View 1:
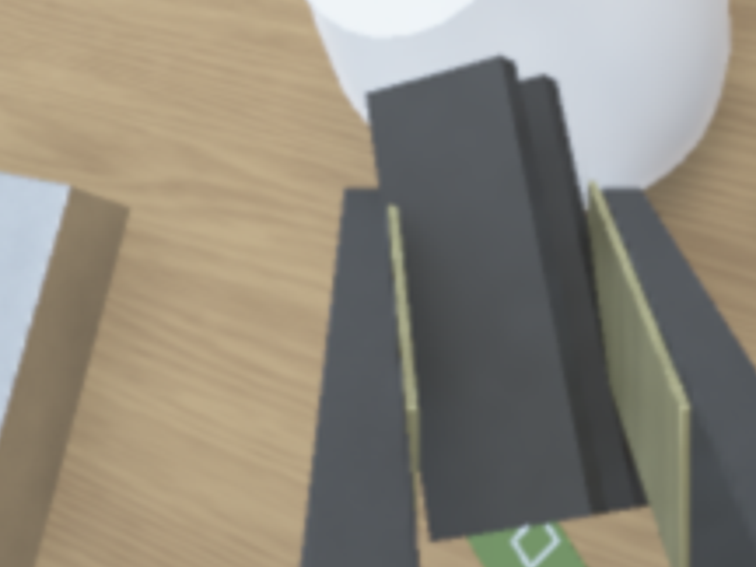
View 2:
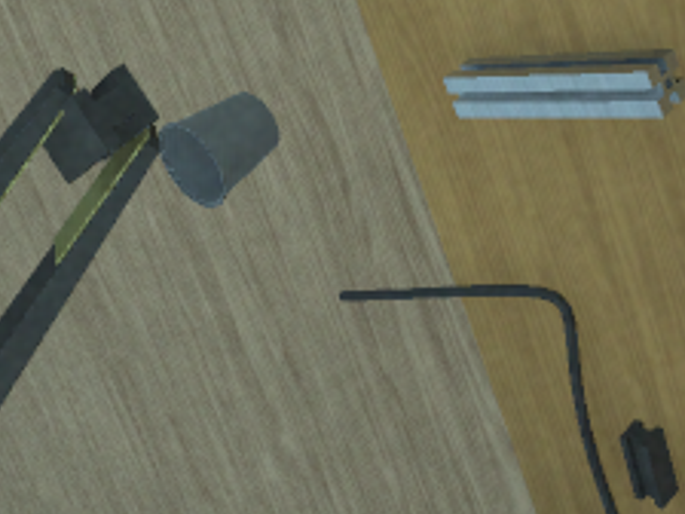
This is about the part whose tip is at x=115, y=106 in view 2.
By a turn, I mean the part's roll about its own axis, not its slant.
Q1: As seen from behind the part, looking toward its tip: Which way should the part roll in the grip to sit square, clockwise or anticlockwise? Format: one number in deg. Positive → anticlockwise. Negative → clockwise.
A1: -29

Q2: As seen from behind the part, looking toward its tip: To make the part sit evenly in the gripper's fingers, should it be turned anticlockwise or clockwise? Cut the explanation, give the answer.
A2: clockwise
